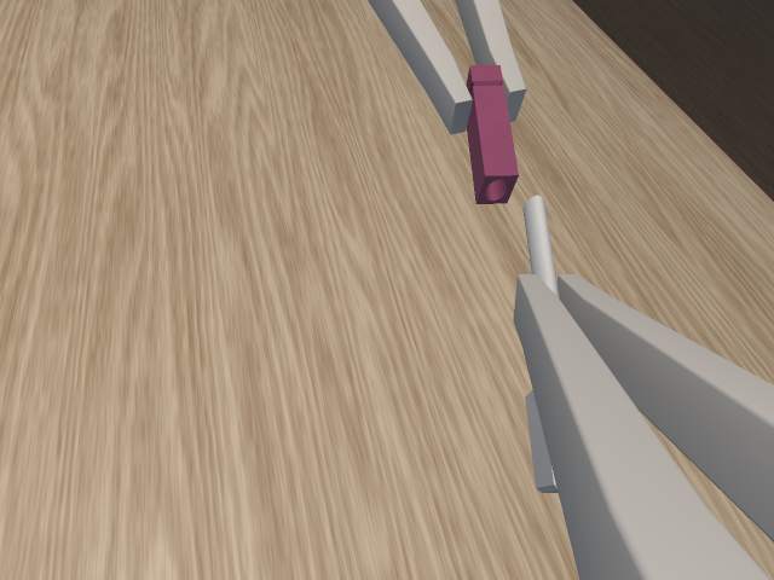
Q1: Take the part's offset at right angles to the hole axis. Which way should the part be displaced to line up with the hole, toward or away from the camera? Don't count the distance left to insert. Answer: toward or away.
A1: toward
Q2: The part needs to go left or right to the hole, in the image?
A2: Left
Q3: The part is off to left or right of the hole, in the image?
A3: Right
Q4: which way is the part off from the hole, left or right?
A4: right
